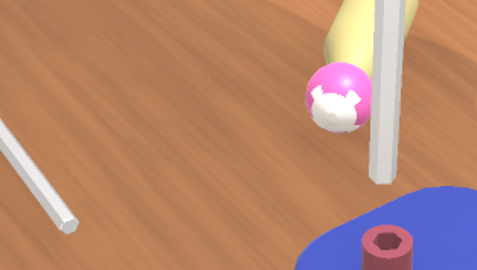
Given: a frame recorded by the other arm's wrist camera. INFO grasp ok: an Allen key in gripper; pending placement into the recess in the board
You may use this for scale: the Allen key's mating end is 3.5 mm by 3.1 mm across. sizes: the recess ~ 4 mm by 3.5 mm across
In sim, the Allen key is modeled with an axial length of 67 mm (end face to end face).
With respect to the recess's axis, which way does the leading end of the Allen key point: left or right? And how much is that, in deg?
left, 1°

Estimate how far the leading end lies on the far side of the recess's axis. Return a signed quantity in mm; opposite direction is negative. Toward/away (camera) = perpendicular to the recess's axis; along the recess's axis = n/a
+1.2

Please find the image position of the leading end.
(382, 177)

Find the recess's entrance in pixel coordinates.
(387, 241)

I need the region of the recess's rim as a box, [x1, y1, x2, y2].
[373, 232, 401, 250]

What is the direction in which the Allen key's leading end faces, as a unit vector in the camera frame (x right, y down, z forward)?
[-0.04, 0.73, 0.68]

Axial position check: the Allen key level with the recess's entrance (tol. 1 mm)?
no

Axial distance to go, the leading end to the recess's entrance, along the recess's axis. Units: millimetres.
9.6 mm

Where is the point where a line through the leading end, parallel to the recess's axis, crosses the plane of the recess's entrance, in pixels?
(380, 234)

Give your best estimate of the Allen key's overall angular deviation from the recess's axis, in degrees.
1°
